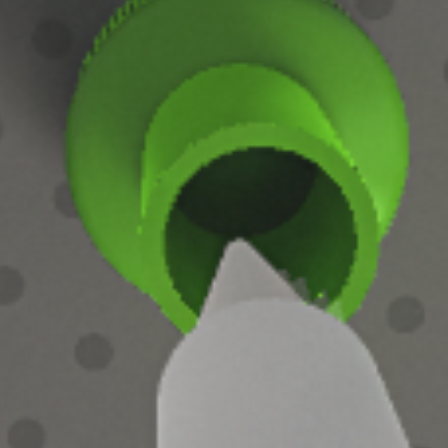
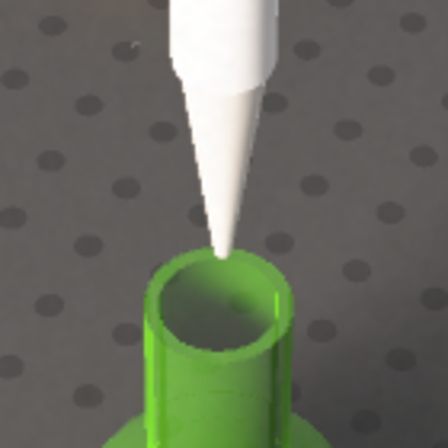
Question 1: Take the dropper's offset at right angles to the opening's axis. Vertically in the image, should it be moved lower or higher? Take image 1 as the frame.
Lower

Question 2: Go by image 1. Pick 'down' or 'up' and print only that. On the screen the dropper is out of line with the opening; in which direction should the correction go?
down

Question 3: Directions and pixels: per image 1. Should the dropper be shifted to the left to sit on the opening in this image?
No

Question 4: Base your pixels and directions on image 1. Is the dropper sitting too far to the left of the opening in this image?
Yes
